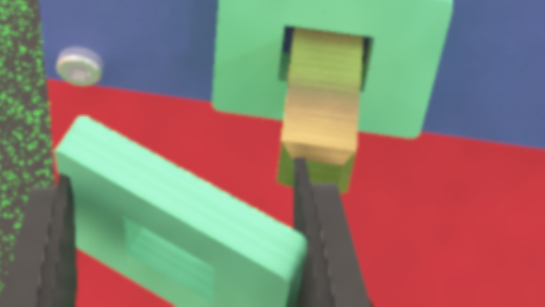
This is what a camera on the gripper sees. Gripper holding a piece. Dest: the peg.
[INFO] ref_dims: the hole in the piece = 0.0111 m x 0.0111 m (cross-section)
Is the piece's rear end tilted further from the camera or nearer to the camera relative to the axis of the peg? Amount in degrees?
Further, 10°
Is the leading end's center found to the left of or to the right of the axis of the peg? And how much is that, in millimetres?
Left, 13.1 mm
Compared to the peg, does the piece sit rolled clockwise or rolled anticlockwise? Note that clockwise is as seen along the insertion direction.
Clockwise
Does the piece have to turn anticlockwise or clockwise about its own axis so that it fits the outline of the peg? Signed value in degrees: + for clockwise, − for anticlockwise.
-2
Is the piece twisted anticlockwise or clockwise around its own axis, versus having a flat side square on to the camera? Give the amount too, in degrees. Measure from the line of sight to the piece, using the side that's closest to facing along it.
Anticlockwise, 11°
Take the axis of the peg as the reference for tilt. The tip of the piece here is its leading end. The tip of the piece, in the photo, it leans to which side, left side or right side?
right
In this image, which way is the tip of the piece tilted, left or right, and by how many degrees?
Right, 21 degrees
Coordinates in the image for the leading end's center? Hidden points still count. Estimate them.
(190, 223)
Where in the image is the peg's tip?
(314, 175)
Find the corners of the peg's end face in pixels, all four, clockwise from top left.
(291, 157), (342, 165), (337, 193), (286, 186)
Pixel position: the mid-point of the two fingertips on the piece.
(184, 221)
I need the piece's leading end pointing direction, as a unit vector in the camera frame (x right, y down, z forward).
[0.50, -0.68, 0.53]
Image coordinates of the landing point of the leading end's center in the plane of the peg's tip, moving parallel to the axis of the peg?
(201, 158)
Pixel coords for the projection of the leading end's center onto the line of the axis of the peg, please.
(308, 242)
